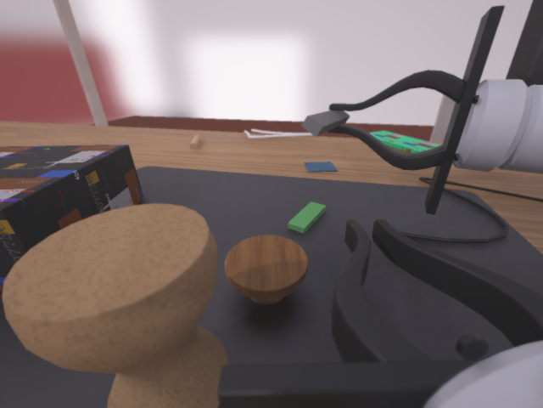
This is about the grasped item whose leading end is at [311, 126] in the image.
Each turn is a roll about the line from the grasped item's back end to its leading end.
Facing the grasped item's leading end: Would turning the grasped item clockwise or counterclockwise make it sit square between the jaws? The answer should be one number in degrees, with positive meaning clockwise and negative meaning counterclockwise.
-31.3
